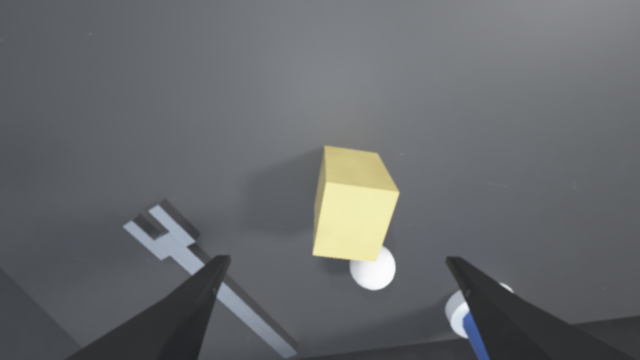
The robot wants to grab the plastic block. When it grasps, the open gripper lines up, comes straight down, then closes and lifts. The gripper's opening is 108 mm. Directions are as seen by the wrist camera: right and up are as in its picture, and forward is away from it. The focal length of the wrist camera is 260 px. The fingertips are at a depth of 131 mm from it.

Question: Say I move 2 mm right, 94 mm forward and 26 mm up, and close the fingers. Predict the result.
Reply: It's held firmly, and lifts cleanly.
